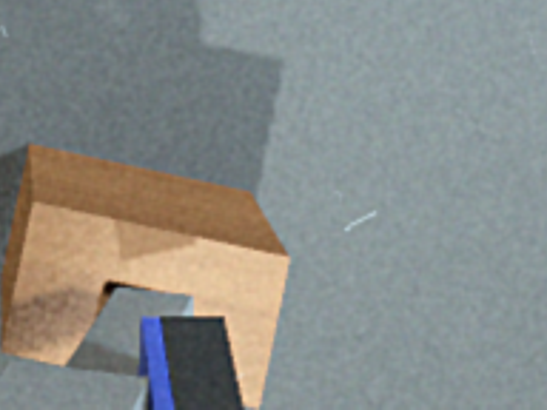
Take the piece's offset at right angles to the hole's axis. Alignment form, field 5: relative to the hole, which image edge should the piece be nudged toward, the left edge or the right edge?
Left edge
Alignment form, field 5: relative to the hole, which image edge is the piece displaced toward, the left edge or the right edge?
Right edge
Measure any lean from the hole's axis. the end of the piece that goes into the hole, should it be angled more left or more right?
left
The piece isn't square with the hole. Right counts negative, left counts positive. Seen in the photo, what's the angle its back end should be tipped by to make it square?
-16°
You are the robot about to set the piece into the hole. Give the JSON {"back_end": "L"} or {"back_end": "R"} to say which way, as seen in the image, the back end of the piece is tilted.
{"back_end": "L"}
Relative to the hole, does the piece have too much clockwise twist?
No.
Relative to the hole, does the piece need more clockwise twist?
Yes.
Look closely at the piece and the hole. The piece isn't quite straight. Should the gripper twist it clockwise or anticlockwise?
clockwise
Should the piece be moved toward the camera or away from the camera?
away from the camera
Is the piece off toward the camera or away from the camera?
toward the camera
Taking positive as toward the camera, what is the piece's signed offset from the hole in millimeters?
+3.2 mm
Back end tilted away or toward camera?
toward
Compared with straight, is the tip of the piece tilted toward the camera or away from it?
The tip is tilted 7° away from the camera.
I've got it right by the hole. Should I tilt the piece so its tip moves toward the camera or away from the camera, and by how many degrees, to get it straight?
Tip toward the camera, 7°
